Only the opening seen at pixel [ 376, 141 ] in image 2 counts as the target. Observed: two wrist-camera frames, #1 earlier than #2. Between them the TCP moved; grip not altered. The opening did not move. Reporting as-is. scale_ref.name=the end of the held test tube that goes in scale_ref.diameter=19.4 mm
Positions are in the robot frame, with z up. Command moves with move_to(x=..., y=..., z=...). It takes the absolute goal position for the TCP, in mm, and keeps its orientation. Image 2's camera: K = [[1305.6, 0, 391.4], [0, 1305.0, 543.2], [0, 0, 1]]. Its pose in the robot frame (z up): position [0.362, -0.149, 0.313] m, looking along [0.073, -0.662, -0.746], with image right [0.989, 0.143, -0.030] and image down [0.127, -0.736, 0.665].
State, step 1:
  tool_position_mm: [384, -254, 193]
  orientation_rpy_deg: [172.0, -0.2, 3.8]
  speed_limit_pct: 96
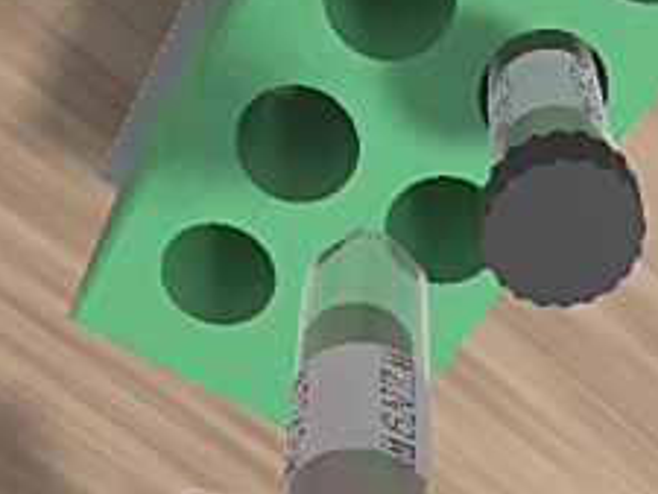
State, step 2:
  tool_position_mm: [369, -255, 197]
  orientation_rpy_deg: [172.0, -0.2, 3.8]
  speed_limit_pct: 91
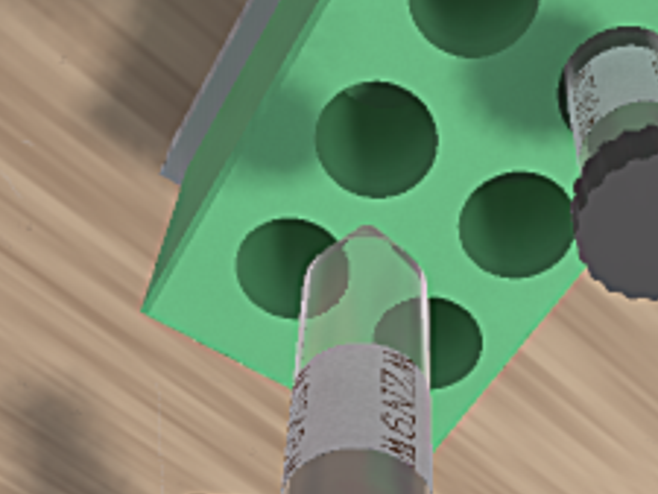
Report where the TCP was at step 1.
[384, -254, 193]

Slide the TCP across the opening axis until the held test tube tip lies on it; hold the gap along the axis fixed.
move_to(x=369, y=-254, z=197)

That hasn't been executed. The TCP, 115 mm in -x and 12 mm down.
move_to(x=254, y=-255, z=185)
